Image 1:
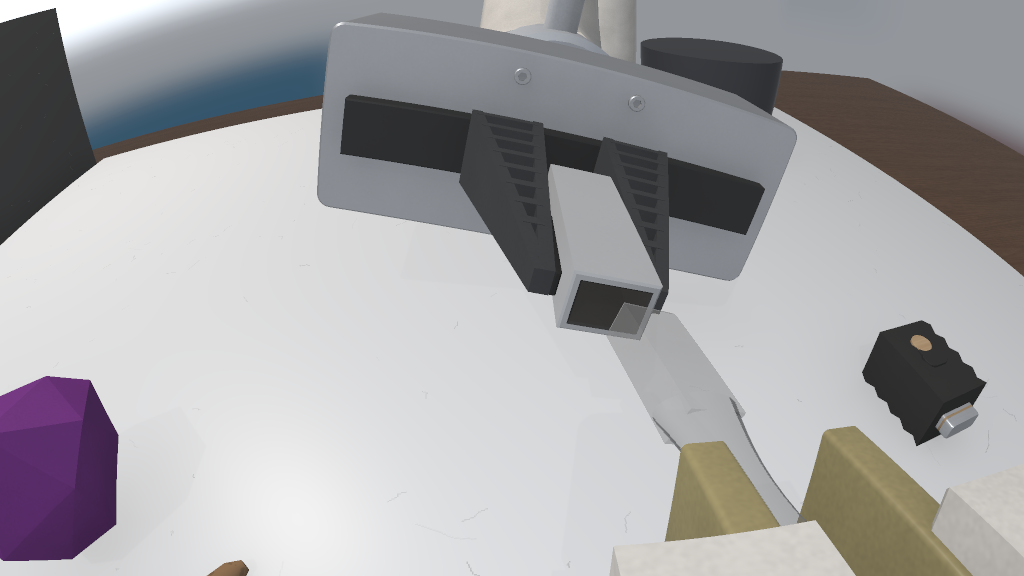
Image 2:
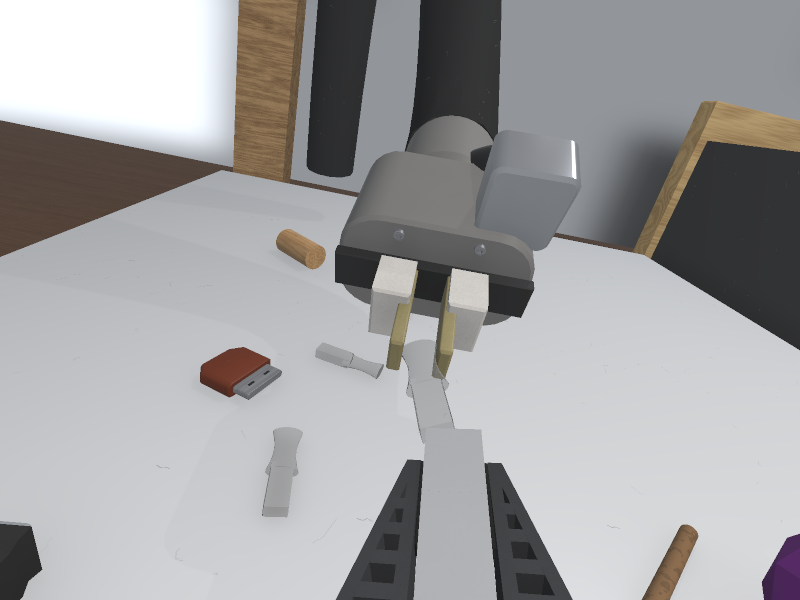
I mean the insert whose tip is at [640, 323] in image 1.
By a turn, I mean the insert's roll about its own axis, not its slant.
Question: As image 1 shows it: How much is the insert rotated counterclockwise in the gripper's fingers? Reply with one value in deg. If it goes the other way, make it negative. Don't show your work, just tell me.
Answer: -22
